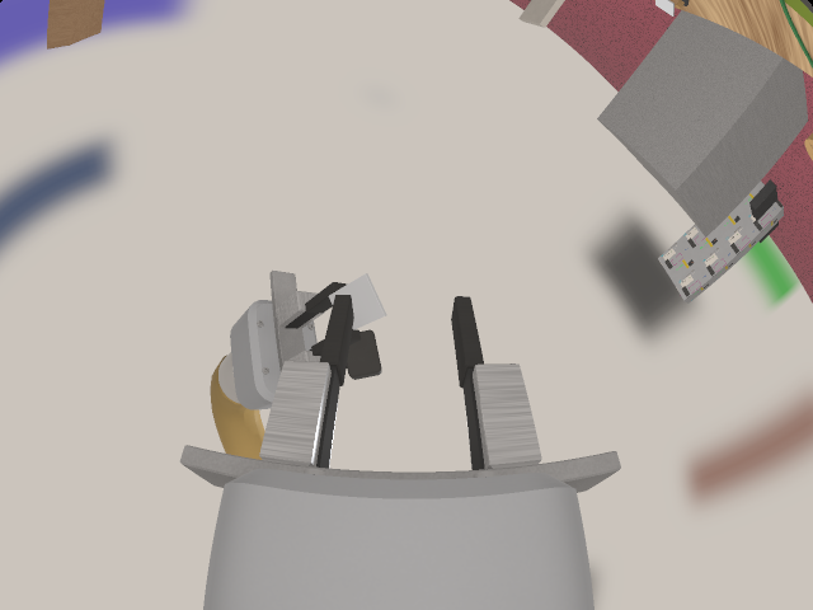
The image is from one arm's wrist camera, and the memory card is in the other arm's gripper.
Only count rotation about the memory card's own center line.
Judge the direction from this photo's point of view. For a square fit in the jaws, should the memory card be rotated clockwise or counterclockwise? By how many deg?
22 degrees clockwise

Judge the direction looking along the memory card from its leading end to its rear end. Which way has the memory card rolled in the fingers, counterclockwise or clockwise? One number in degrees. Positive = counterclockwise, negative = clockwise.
+22

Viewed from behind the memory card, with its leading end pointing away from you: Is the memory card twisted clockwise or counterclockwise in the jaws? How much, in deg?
22 degrees clockwise
